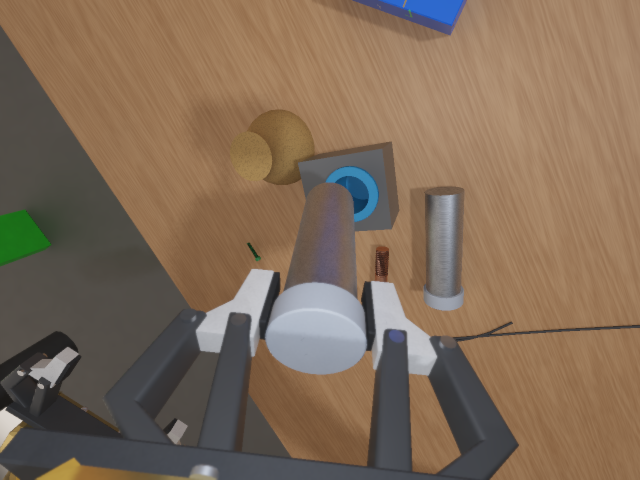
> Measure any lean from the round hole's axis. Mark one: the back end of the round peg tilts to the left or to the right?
right
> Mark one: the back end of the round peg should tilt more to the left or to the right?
left
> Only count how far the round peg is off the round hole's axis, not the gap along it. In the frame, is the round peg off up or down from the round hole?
up
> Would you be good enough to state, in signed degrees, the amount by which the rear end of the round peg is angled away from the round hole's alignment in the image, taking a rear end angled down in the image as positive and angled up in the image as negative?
+9°
